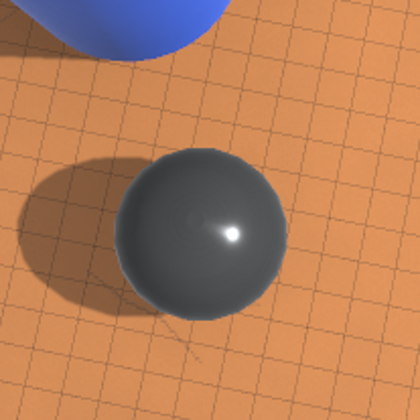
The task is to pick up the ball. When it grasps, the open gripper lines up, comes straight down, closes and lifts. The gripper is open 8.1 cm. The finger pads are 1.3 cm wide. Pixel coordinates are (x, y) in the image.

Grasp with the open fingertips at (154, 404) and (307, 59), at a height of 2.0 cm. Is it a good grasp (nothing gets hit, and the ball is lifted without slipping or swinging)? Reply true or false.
true
